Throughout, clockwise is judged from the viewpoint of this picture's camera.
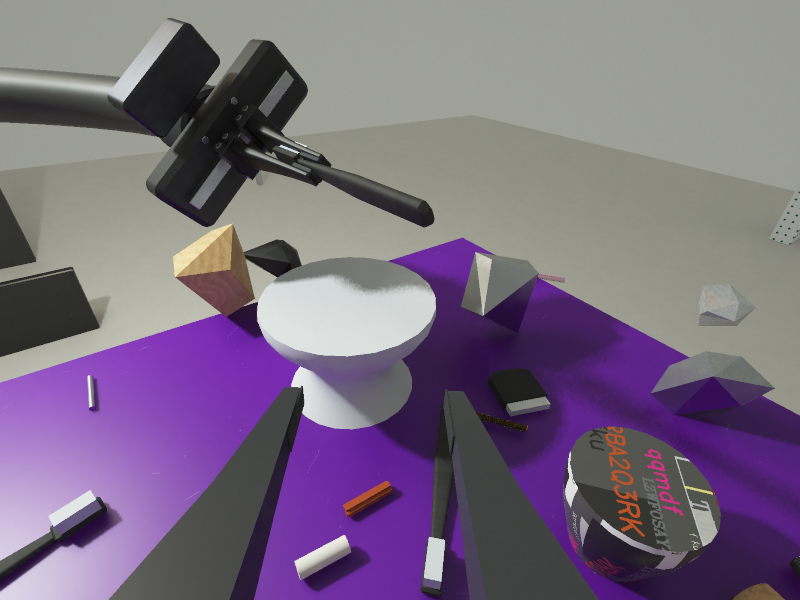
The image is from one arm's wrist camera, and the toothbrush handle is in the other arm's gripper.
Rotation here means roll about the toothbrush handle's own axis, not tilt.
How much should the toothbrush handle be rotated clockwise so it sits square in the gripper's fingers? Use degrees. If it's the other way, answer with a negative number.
-17
